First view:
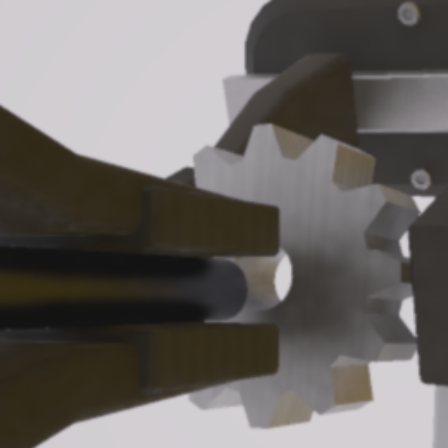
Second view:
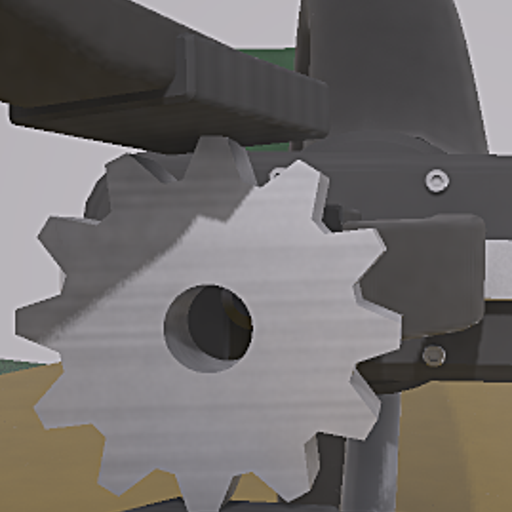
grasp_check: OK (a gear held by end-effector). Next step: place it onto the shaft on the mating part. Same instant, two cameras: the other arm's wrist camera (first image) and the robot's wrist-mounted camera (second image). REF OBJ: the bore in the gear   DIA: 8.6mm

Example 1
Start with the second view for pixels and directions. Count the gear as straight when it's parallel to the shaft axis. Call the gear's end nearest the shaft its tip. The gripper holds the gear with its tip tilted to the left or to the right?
The tip is tilted to the left.

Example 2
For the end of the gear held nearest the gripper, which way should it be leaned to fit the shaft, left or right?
left

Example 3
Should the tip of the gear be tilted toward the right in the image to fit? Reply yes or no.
yes

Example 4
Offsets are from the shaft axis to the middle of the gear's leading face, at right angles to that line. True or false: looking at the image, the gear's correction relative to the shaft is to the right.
True

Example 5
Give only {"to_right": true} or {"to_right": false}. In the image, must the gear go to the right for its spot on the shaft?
{"to_right": true}

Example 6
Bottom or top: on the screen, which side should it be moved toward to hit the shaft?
top

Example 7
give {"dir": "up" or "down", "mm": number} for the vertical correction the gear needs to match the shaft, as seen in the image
{"dir": "up", "mm": 2.2}
